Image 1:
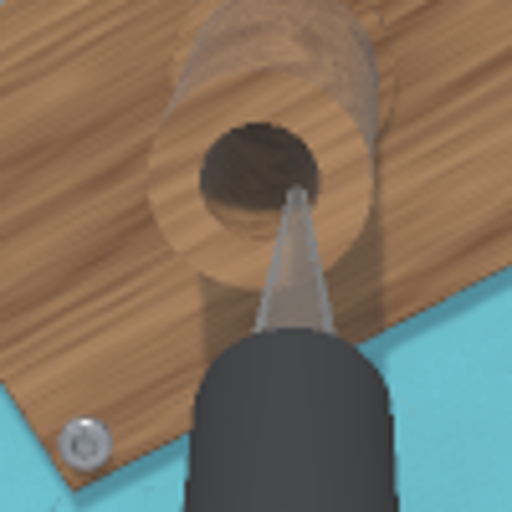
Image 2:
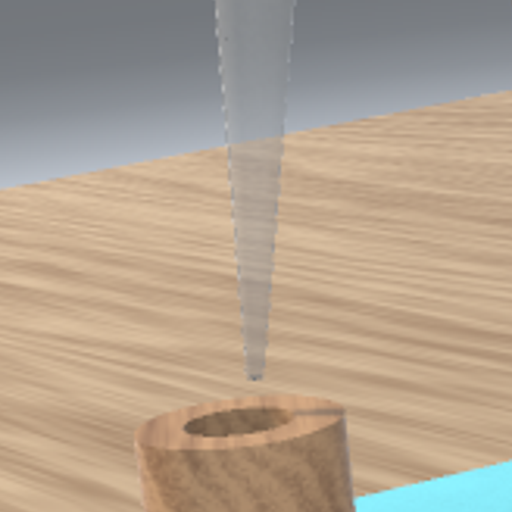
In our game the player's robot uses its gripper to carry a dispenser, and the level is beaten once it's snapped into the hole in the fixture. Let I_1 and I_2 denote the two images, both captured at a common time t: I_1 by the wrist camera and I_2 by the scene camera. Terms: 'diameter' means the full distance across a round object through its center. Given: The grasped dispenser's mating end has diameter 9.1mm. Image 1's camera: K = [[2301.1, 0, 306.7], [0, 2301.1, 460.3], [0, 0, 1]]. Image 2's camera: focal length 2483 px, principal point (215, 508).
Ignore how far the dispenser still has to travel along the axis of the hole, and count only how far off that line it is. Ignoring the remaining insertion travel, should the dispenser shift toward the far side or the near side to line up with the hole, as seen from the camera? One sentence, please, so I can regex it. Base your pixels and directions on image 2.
It should shift toward the near side.
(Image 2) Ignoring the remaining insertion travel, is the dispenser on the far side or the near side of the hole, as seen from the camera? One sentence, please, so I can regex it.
It is on the far side.
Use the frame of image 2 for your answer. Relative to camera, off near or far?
Far
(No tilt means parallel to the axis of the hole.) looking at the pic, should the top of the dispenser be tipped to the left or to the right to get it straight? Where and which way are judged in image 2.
left
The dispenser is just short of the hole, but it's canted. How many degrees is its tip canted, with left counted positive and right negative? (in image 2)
+6°
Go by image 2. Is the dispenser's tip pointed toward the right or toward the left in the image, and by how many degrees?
Toward the left, 6°
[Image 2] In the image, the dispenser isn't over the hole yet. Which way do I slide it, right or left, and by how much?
Left, 2.2 mm
